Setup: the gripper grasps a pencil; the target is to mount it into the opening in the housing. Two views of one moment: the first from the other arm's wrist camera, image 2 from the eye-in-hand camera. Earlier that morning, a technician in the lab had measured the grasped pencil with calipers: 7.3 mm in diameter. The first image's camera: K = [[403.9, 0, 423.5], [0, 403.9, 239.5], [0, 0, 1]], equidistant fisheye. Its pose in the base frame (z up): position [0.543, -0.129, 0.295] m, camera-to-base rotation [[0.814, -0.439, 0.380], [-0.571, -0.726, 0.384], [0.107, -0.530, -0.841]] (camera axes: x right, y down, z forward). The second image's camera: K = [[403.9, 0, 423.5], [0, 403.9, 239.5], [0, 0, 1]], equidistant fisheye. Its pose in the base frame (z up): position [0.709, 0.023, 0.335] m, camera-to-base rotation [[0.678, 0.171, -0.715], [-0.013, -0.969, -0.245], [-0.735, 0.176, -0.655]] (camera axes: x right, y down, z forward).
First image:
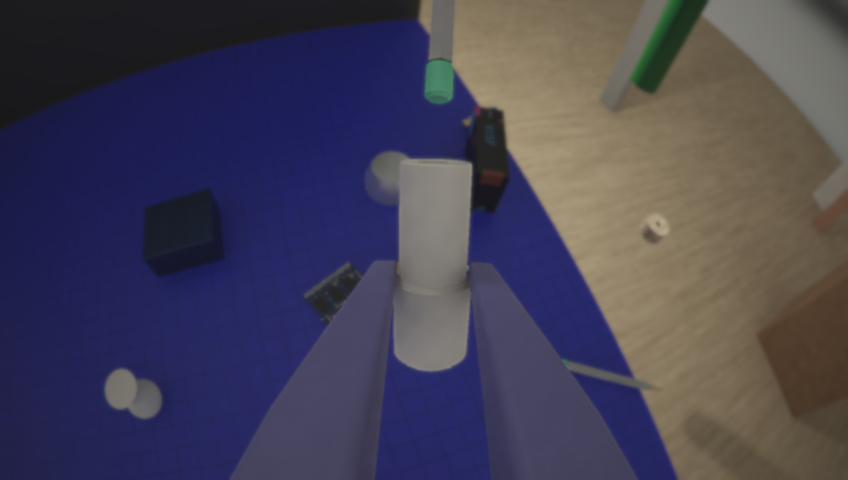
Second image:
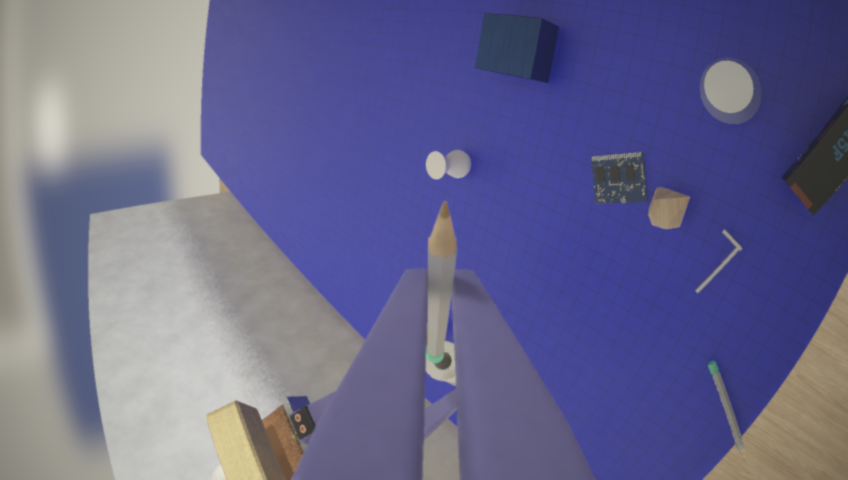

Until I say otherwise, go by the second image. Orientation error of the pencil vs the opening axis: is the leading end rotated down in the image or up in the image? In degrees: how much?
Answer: down, 15°

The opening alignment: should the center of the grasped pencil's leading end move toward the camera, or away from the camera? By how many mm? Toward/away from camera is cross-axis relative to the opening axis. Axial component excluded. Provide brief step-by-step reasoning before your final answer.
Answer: The second image: leading end at (434, 355), opening at (442, 360)
The first image: leading end at (438, 99), opening at (436, 161)
Let g be the gap along the axis, d the offset away from the second image's camera, and s the offset downward in the second image
s ≈ -1.0 mm
In the second image it looks 3.9 mm out along the axis: 0.3 g + 0.95 d + 0.01 s = 3.9
In the first image it looks 16.3 mm out along the axis: 1.0 g - 0.05 d - 0.06 s = 16.3
Solving: g = 16.2 mm, d = -1.0 mm
Answer: away, 1.0 mm

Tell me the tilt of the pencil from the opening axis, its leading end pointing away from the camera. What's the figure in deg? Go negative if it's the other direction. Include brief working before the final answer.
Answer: Leading end at (434, 355)
50 mm back along its center line: (437, 314)
If it were straight, that would be at (387, 337)
The difference has a component of 35.1 px toward the camera
At about 2.9 px/mm, that's 35.1 / 2.9 = 12.1 mm
Its back end leans asin(12.1 / 50) = 14° that way, so its leading end points away from the camera
Answer: 14

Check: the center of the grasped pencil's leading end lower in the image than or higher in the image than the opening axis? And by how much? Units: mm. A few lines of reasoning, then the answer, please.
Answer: Leading end at (434, 355), opening at (442, 360)
Gap along the axis ≈ 16.2 mm
Pushed straight in, it lands at (445, 359)
Its miss has a component of 2.1 px up in the image
Scale that way ≈ 2.11 px/mm
Offset = 2.1 / 2.11 = 1.0 mm
Answer: higher, 1.0 mm
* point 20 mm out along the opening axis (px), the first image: (438, 85)
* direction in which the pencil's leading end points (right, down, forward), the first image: [-0.06, 1.00, -0.08]
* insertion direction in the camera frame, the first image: [-0.02, 0.96, 0.27]
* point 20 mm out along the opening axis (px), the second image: (429, 356)
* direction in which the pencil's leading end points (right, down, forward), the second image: [0.01, 0.52, 0.85]
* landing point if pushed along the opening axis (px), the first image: (436, 161)
